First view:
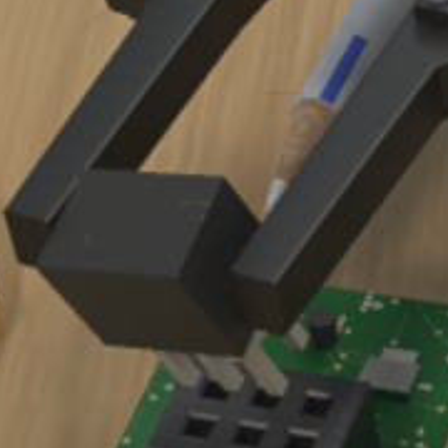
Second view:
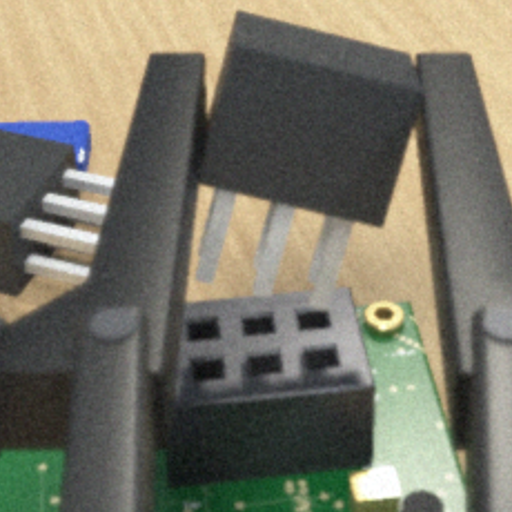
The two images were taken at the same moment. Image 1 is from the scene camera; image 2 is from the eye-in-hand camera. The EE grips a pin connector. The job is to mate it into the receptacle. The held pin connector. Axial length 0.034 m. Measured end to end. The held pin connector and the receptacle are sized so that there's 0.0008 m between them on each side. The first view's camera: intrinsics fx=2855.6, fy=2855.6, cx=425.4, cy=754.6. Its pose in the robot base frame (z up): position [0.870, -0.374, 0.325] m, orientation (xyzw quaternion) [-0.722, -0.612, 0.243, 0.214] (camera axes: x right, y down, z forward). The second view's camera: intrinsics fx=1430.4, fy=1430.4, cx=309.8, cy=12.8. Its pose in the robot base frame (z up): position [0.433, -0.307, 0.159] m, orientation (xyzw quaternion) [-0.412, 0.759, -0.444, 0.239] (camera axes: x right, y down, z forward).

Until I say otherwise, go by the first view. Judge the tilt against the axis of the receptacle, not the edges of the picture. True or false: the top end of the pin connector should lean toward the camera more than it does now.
False
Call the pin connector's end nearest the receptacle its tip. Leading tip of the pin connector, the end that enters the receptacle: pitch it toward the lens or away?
Toward the lens
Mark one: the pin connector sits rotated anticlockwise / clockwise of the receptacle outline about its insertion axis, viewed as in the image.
clockwise
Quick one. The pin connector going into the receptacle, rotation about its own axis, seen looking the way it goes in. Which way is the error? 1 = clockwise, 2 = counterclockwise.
1
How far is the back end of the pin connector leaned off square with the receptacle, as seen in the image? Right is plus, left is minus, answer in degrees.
-21.0°
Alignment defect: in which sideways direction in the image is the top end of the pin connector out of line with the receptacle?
Left
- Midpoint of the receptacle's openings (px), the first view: (257, 414)
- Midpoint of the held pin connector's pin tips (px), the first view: (245, 360)
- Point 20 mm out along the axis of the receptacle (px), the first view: (238, 317)
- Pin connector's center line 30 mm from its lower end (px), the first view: (142, 239)
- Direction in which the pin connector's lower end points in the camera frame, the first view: [0.42, 0.45, 0.78]
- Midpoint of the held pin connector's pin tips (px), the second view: (261, 279)
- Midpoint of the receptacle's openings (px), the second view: (261, 342)
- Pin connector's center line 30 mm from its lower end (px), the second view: (318, 77)
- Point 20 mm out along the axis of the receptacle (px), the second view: (259, 230)
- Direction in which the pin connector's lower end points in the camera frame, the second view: [-0.26, 0.94, 0.24]
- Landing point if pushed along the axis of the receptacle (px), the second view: (262, 341)
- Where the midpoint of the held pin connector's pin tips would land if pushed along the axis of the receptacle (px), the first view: (255, 415)
